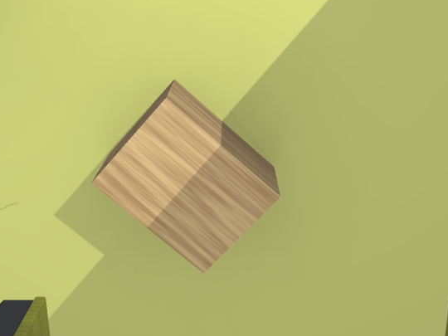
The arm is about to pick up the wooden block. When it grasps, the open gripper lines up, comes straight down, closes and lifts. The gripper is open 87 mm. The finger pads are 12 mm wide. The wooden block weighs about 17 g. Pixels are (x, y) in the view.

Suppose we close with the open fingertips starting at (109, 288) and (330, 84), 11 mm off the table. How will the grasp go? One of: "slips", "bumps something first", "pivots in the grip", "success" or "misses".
success
